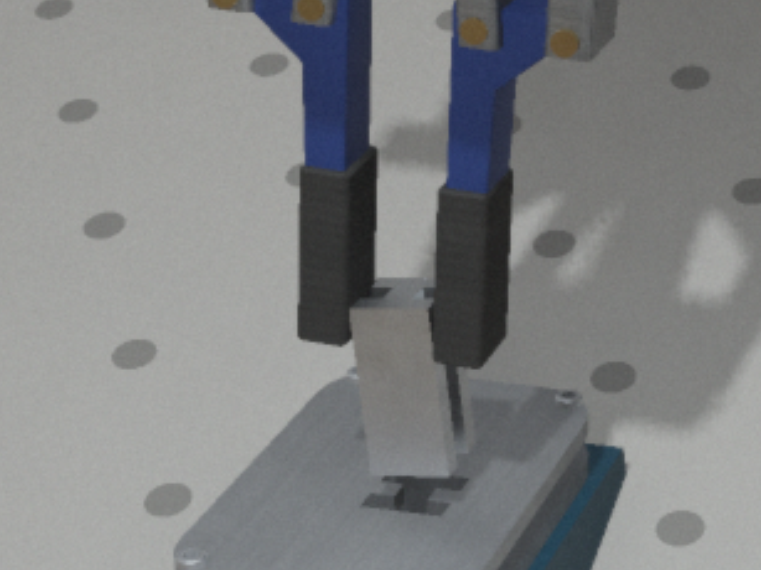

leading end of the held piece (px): (423,458)
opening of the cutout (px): (415,492)
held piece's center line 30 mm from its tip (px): (403,298)
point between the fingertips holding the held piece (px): (402,338)
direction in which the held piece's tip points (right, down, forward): [0.08, 0.95, 0.29]
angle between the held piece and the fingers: 9.3°
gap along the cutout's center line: 7 mm
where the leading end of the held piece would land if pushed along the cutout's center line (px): (424,495)
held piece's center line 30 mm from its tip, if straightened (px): (419,300)
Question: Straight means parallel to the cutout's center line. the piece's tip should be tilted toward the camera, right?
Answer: no
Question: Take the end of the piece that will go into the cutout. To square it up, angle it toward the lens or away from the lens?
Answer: Away from the lens
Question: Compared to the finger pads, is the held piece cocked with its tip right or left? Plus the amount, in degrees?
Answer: right, 9.2°
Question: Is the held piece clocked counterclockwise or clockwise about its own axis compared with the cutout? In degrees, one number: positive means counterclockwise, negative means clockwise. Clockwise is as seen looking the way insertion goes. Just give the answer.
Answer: 0.3
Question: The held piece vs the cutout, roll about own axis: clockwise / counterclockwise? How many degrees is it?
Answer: counterclockwise, 0.3°
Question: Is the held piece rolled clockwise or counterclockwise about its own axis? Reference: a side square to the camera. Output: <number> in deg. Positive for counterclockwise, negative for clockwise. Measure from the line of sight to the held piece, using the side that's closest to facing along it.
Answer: -22.8
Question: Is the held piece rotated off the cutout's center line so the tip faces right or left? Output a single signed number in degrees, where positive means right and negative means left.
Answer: 5.1
